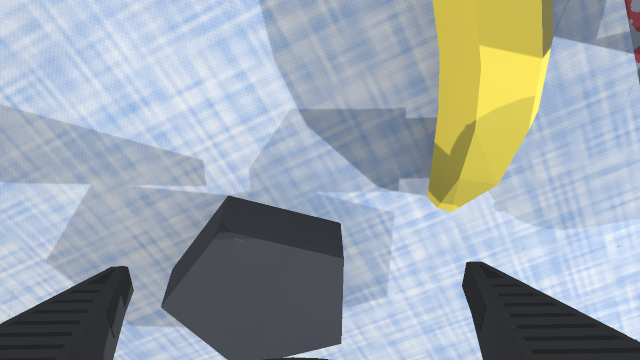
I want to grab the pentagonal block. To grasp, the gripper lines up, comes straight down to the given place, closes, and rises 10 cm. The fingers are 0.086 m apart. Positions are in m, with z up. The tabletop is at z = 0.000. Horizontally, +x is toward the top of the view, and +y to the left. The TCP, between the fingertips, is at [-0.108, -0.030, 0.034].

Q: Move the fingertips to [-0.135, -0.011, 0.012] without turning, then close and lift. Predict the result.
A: It's held firmly, and lifts cleanly.

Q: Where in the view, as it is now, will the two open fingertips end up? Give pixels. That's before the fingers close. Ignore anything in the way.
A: [105, 294] and [375, 290]
